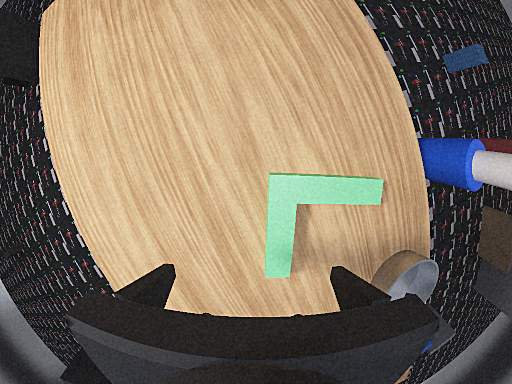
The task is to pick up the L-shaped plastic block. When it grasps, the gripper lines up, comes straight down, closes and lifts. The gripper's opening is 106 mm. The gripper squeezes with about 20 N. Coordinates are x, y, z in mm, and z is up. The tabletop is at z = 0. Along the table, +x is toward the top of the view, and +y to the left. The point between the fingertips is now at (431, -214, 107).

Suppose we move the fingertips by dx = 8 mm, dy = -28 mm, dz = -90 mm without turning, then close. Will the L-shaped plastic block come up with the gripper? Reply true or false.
true

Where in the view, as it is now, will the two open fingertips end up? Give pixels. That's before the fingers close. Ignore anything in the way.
(229, 217) and (327, 217)

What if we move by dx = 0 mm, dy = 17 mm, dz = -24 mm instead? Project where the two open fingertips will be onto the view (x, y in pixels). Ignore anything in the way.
(166, 252) and (300, 256)

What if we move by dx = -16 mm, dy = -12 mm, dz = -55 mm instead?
(209, 253) and (321, 254)

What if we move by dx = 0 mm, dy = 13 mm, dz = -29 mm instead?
(172, 250) and (304, 254)

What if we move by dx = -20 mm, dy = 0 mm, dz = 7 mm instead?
(177, 298) and (328, 300)

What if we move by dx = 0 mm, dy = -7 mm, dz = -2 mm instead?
(184, 269) and (338, 269)

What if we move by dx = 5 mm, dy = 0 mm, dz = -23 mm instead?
(183, 248) and (322, 250)

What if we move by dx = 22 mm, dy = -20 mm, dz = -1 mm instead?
(199, 242) and (361, 241)
